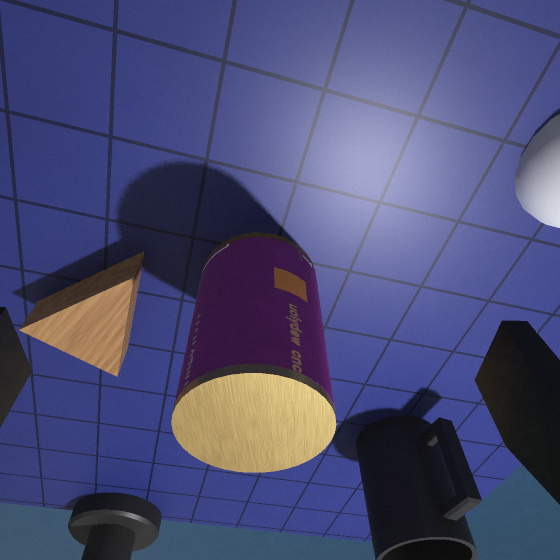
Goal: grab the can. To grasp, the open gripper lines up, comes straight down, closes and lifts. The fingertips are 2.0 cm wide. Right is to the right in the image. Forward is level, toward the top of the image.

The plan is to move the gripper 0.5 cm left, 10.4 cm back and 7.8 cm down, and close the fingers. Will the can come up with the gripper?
Yes.

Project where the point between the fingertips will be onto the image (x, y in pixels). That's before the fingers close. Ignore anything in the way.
(258, 382)
